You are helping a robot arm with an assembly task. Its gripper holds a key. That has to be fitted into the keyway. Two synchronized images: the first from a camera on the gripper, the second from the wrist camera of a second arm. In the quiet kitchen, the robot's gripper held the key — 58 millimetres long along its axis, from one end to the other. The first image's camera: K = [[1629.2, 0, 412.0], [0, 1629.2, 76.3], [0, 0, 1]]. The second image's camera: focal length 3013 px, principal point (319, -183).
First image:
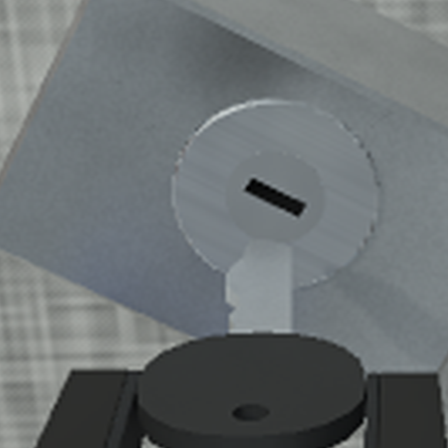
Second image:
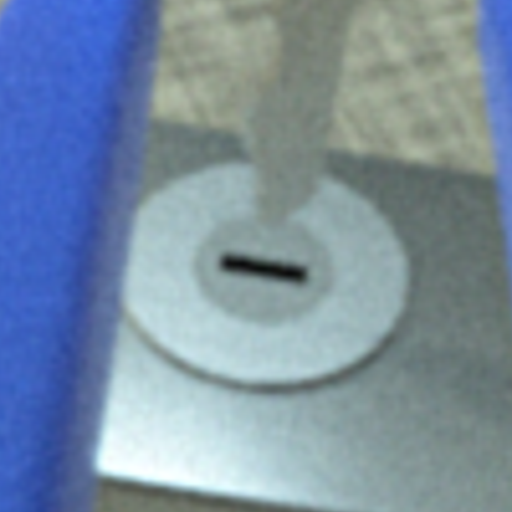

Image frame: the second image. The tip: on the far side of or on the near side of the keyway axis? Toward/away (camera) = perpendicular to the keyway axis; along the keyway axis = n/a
Near side

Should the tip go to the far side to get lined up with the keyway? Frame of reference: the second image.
Yes

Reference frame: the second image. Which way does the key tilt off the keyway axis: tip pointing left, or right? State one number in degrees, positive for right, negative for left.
-2

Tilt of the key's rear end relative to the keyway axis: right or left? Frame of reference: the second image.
Right

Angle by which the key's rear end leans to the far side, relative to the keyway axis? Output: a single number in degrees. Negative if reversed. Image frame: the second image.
6

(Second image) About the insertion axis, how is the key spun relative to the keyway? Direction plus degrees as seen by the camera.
CCW 27°

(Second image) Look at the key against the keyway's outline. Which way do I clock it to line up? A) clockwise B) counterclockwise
A
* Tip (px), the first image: (260, 246)
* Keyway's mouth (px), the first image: (275, 197)
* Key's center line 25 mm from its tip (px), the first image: (256, 320)
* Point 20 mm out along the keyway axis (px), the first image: (262, 258)
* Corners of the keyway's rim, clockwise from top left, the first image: (251, 177), (307, 204), (299, 217), (243, 191)
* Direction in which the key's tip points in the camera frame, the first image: [-0.07, -0.27, 0.96]
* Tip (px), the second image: (269, 215)
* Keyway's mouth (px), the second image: (263, 269)
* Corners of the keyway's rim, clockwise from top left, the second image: (222, 252), (308, 267), (305, 285), (218, 270)
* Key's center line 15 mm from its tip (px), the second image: (289, 101)
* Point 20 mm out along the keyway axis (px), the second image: (279, 135)
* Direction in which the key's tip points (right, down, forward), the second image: [-0.14, 0.82, 0.56]
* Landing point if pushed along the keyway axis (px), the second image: (260, 289)
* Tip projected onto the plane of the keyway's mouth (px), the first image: (267, 213)
